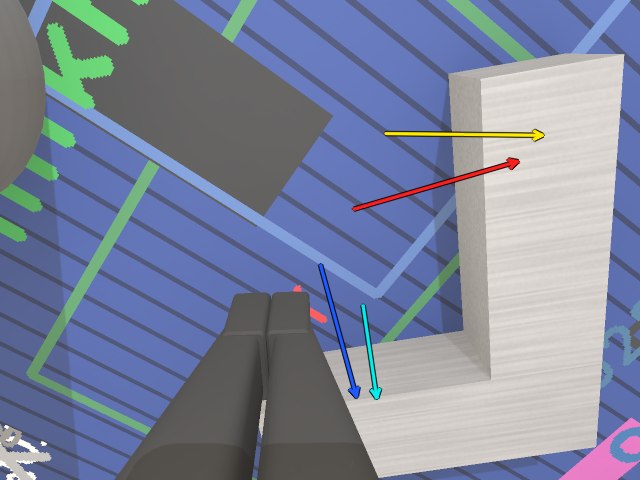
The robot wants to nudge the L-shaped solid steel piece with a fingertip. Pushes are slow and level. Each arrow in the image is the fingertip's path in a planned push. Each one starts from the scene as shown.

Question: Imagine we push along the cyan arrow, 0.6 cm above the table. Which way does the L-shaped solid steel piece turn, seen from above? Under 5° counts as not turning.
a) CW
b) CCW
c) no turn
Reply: b

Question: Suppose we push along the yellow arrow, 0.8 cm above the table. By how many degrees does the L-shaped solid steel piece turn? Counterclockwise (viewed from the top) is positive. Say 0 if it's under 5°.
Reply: -22

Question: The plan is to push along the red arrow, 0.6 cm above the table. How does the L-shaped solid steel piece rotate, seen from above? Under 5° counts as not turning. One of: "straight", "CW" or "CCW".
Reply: CW
